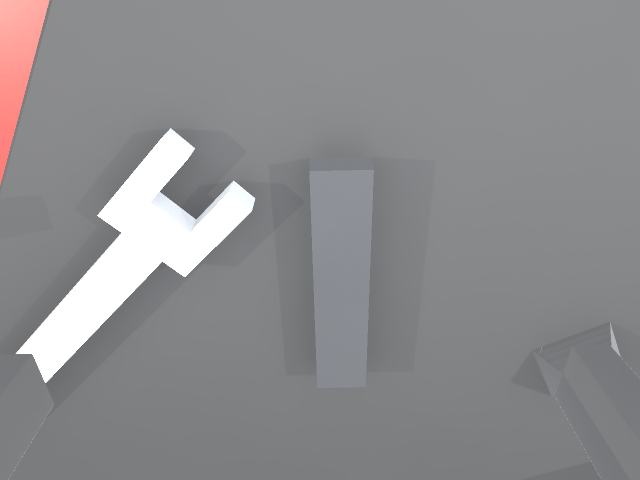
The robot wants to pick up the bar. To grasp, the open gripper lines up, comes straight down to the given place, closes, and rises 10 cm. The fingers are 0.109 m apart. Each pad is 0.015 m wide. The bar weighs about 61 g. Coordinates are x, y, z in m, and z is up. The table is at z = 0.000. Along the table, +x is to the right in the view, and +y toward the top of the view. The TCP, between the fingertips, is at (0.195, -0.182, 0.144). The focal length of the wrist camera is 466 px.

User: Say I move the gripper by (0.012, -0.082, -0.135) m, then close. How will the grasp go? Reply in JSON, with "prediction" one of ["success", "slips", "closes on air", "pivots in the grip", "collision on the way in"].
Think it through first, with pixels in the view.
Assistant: Open fingertips: (235, 299) and (433, 296)
Their height above the table: 0.008 m
Way in: clear.
The fingers overlap it by 0.009 m from their tips.
Width at the pads: 0.029 m
Once gripped, the pads press on it head-on.
Weight: about 61 g
Center of mass: (340, 285), 0.009 m horizontally from the middle of where it's gripped
The pads can hold that.
Answer: {"prediction": "success"}
